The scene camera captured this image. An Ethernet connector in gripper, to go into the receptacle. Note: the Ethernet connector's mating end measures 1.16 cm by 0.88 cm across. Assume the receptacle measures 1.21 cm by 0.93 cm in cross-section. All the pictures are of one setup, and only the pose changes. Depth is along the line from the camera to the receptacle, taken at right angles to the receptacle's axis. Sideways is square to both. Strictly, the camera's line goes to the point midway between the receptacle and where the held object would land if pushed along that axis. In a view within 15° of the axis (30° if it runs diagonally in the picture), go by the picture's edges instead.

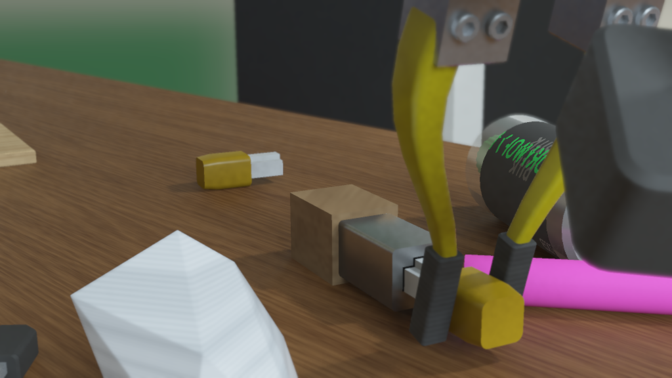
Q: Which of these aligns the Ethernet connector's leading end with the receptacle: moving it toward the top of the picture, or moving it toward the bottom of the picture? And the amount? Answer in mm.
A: Up, 0.1 mm
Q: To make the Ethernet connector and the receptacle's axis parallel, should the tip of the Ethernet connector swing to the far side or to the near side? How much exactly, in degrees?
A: 0°
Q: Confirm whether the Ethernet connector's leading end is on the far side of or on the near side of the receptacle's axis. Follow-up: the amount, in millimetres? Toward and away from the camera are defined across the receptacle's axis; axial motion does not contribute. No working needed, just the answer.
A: Far side, 0.2 mm
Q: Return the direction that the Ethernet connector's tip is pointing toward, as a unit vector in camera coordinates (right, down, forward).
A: [-0.46, -0.22, 0.86]

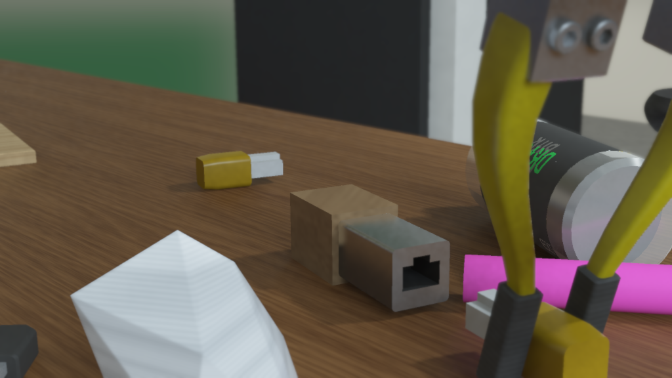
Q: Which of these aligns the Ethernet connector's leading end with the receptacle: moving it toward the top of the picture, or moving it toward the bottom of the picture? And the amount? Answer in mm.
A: 0.0 mm
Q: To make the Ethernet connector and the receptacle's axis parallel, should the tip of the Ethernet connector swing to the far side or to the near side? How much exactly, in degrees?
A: 0°
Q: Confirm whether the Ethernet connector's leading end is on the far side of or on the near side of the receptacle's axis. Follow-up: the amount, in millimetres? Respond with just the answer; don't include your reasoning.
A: 0.0 mm
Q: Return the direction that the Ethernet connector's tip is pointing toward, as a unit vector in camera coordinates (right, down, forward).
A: [-0.46, -0.22, 0.86]

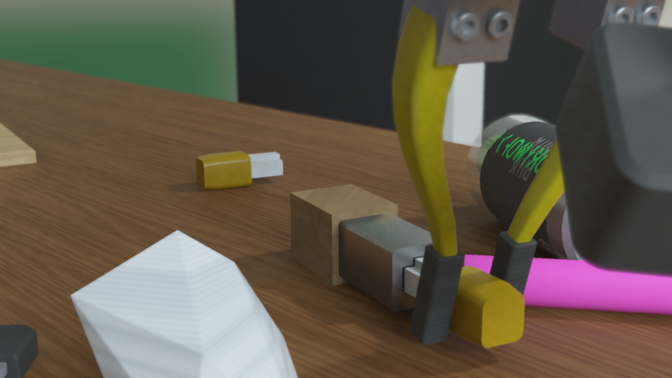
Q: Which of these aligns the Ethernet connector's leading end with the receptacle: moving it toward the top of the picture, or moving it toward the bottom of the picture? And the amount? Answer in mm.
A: Down, 0.1 mm
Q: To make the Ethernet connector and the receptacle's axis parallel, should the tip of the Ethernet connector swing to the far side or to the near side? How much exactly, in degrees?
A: 0°
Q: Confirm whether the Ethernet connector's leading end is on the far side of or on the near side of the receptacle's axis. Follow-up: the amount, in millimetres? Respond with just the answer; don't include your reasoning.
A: Near side, 0.1 mm
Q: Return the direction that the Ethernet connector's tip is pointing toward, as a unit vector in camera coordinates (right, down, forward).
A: [-0.46, -0.22, 0.86]
